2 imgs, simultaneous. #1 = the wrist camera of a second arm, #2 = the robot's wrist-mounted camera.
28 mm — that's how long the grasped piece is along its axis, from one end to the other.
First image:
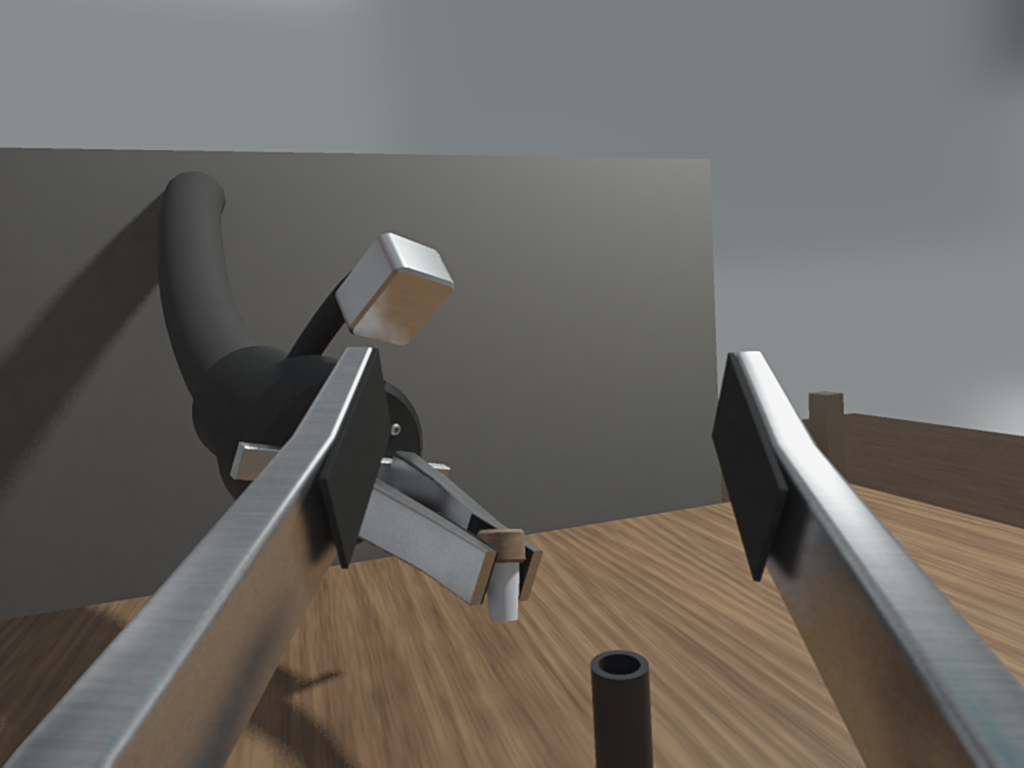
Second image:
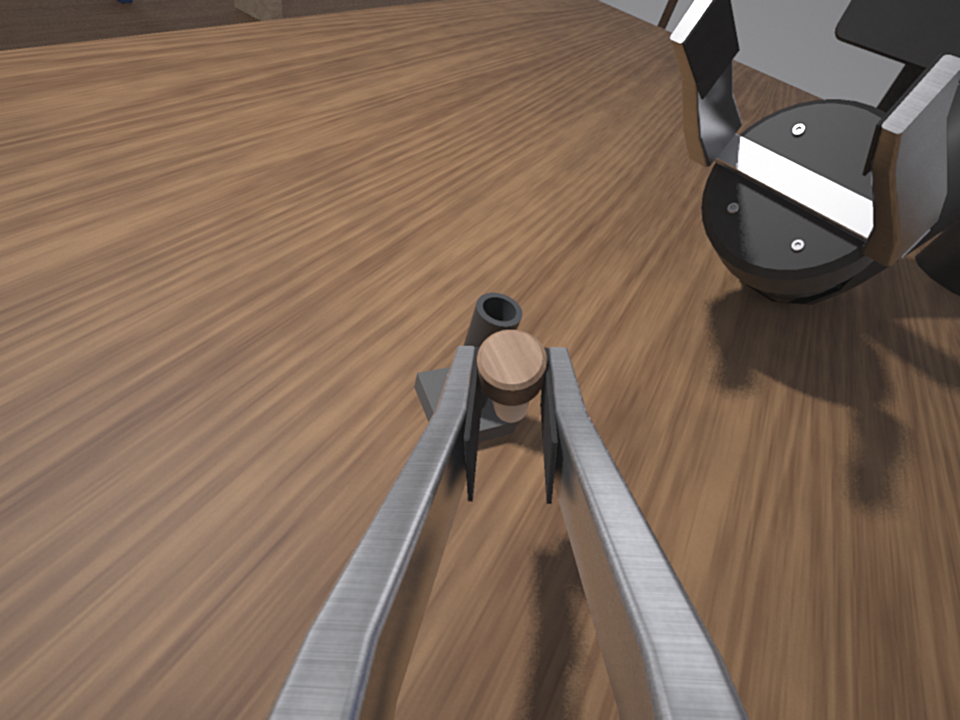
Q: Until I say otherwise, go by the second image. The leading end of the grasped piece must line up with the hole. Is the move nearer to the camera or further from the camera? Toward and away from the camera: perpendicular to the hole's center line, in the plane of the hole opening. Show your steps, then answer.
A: The second image: tip at (510, 407), hole at (499, 308)
The first image: tip at (503, 620), hole at (619, 664)
Let g be the gap along the axis, d the offset away from the second image's camera, and s the offset to the right in the second image
s ≈ 14.6 mm
In the second image it looks -24.3 mm out along the axis: 0.76 g + 0.64 d - 0.04 s = -24.3
In the first image it looks 12.8 mm out along the axis: 0.88 g - 0.37 d - 0.29 s = 12.8
Solving: g = 2.5 mm, d = -40.0 mm
Final answer: further

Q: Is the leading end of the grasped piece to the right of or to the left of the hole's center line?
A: right

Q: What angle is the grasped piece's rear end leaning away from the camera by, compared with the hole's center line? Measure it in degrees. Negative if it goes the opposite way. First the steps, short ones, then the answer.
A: Tip at (510, 407)
20 mm back along its center line: (511, 373)
If it were straight, that would be at (533, 360)
The difference has a component of 17.1 px nearer to the camera
At about 2.96 px/mm, that's 17.1 / 2.96 = 5.8 mm
Its rear end leans asin(5.8 / 20) = 17° that way, so its tip points further from the camera
Final answer: -17

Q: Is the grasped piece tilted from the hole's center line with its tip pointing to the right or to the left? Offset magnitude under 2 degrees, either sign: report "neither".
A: right
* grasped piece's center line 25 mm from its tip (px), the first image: (500, 540)
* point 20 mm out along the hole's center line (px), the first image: (616, 595)
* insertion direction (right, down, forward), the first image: [0.06, 0.99, 0.09]
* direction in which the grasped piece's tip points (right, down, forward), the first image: [0.03, 0.96, -0.26]
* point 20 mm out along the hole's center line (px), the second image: (516, 261)
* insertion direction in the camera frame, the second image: [-0.24, 0.63, 0.74]
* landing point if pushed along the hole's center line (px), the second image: (508, 412)
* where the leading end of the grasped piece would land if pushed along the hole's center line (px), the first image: (503, 628)
